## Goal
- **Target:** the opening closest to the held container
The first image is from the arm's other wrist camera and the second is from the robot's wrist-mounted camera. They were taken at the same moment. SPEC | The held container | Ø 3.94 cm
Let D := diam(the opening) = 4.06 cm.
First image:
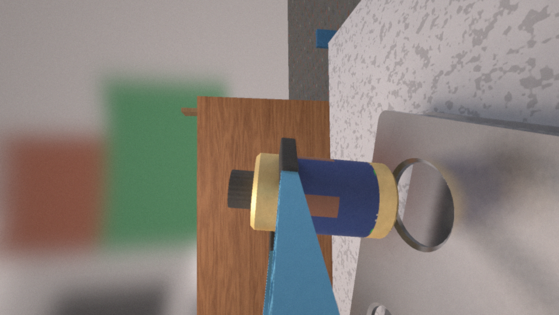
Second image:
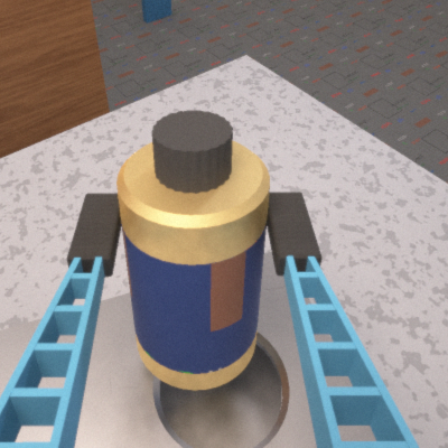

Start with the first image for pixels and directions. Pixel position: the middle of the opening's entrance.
[414, 203]
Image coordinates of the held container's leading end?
[381, 200]
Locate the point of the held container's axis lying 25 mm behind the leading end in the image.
[335, 196]
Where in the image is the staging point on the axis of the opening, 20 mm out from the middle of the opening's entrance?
[377, 205]
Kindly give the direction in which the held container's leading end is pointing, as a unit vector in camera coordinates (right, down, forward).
[0.99, 0.09, 0.05]
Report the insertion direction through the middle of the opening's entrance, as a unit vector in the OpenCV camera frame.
[0.98, 0.00, 0.18]
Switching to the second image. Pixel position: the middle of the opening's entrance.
[220, 382]
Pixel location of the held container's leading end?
[196, 336]
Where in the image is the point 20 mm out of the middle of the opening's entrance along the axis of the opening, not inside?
[221, 355]
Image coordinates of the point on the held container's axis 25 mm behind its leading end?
[195, 284]
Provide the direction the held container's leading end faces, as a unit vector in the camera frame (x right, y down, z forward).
[0.02, 0.84, 0.54]
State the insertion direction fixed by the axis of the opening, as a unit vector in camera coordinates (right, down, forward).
[0.02, 0.75, 0.67]
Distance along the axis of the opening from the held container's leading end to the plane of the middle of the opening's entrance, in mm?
9 mm
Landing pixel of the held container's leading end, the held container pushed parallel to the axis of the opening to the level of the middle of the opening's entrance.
[196, 349]
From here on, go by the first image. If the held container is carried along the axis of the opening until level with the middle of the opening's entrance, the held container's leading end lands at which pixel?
[396, 199]
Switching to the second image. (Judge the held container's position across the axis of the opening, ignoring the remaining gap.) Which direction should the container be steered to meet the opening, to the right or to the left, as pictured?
It should be steered to the right.
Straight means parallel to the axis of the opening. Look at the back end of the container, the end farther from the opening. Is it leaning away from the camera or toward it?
Away
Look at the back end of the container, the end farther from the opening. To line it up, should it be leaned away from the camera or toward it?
Toward it
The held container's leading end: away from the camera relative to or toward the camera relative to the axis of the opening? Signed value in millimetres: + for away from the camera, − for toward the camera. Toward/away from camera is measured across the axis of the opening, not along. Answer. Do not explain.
11
